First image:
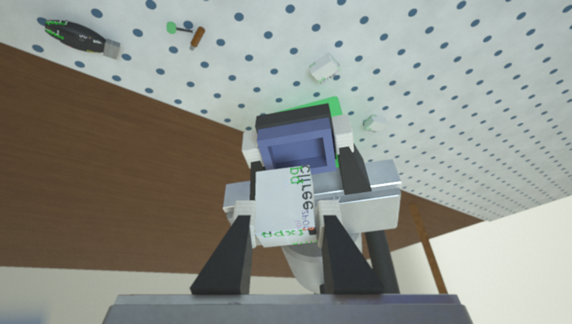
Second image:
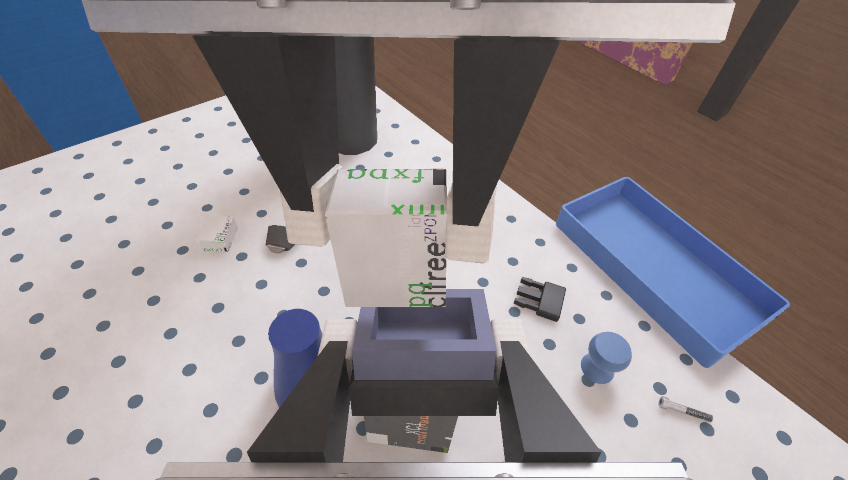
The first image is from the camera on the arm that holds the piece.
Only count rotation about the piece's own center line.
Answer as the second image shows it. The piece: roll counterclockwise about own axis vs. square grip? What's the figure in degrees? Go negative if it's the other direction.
10

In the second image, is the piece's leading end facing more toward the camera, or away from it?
Away
